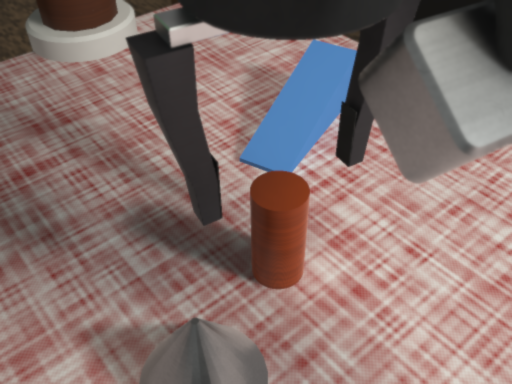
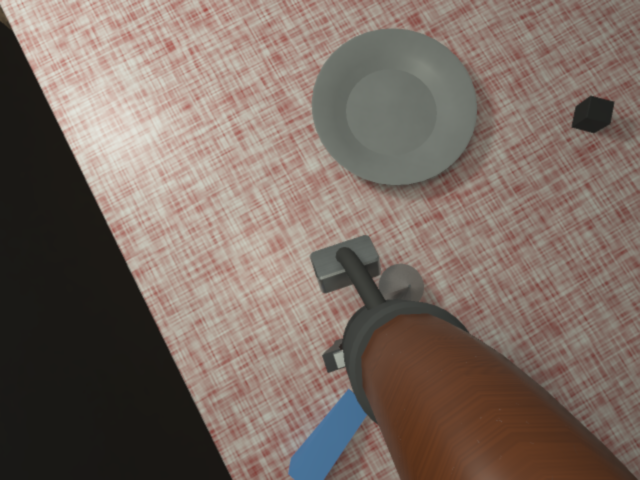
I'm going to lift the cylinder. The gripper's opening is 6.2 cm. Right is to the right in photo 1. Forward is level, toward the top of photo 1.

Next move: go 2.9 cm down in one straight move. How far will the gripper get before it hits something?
All the way
